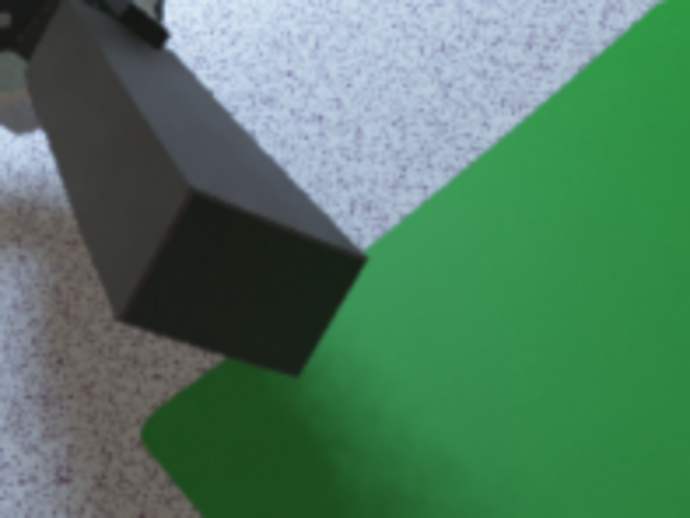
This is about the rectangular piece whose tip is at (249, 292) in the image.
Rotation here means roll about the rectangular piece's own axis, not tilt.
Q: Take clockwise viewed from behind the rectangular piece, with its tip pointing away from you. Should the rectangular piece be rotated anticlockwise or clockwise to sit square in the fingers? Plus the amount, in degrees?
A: 11.1° anticlockwise

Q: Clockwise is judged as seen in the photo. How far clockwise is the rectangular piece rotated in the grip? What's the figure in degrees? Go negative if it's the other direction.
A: -11.1

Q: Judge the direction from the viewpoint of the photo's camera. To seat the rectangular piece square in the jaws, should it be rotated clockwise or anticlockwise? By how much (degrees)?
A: 11.1° clockwise

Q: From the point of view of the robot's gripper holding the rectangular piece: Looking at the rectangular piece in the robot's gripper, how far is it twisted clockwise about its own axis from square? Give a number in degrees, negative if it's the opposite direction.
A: +11.1

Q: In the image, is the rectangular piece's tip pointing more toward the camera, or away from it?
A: toward
